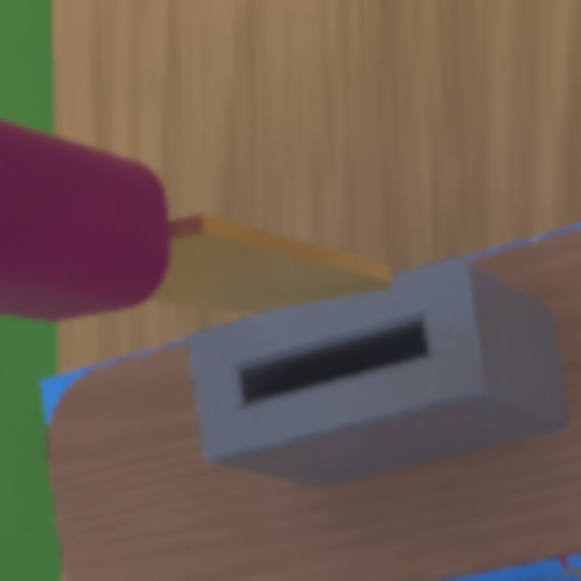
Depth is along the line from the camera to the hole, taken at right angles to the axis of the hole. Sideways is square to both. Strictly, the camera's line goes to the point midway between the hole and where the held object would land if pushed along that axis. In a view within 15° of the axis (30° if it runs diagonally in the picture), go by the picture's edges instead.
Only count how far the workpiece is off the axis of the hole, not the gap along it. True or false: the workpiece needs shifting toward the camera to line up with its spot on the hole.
False
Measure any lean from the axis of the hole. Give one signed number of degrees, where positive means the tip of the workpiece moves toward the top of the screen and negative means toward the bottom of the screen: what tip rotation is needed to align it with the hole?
-4.7
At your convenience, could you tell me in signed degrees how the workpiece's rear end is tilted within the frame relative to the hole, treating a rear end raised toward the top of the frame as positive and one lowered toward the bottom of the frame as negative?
-4.7°
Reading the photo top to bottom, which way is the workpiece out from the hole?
Toward the top
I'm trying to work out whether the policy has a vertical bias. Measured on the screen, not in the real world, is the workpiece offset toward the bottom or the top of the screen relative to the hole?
Top
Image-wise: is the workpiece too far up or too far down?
Too far up
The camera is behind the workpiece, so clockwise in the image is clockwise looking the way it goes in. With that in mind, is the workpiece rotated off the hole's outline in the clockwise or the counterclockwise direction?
It's rotated off in the clockwise direction.
